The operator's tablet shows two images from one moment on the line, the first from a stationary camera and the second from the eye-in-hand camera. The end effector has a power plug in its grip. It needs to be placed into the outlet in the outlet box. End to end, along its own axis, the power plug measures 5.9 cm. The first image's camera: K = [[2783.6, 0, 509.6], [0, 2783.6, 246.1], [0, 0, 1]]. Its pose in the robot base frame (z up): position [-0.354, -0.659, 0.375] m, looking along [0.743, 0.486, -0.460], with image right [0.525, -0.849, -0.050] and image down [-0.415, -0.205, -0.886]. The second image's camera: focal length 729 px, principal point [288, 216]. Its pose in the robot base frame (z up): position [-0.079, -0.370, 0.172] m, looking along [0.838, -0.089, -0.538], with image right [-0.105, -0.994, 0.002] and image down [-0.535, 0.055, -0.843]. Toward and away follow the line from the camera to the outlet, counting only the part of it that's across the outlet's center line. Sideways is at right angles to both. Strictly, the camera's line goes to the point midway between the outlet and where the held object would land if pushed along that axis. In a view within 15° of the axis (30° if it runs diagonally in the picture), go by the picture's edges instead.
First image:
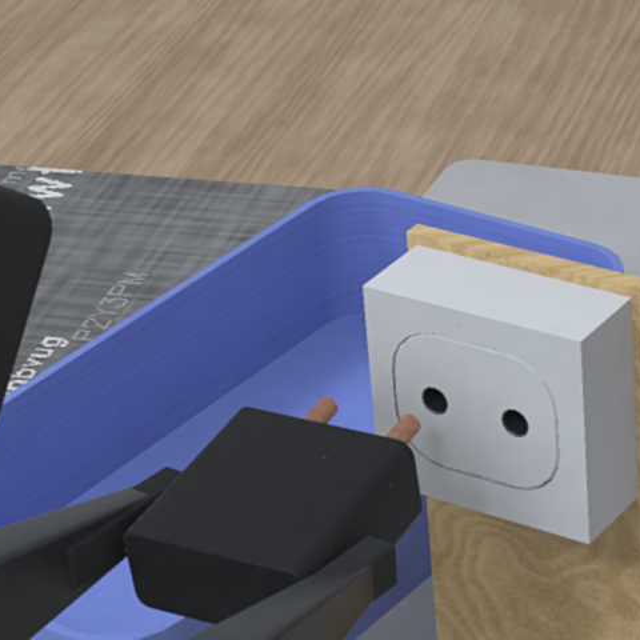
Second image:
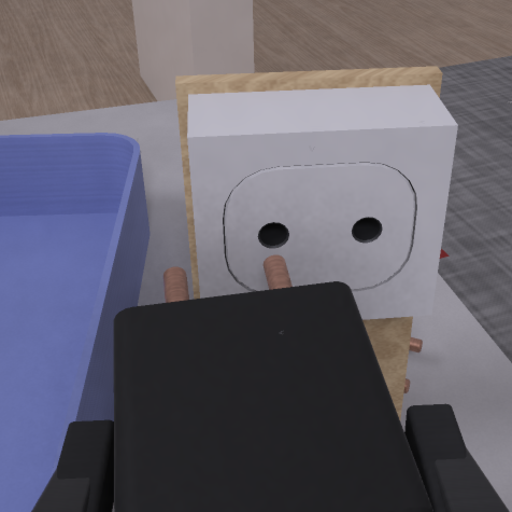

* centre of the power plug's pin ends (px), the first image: [370, 412]
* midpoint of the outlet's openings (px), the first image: [474, 411]
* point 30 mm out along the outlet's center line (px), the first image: [390, 483]
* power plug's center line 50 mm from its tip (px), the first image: [242, 561]
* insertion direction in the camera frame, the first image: [0.53, -0.42, 0.74]
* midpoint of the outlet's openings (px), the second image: [320, 232]
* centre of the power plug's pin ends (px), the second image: [224, 267]
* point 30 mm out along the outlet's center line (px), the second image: [346, 332]
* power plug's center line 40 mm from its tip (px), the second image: [257, 446]
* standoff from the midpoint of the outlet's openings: 8.2 mm
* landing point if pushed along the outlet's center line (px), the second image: [223, 243]
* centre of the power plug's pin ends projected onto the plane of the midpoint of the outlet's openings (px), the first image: [393, 394]

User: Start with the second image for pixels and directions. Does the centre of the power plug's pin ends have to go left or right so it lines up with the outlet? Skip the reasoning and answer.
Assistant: right

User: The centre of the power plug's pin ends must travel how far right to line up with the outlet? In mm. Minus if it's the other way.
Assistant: +19.6

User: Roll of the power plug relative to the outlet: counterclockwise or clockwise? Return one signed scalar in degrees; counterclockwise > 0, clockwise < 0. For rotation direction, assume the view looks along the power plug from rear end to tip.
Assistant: 0

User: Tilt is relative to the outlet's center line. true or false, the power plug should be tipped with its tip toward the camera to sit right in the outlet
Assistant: false

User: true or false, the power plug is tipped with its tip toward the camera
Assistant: true

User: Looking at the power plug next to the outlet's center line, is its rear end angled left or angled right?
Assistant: right
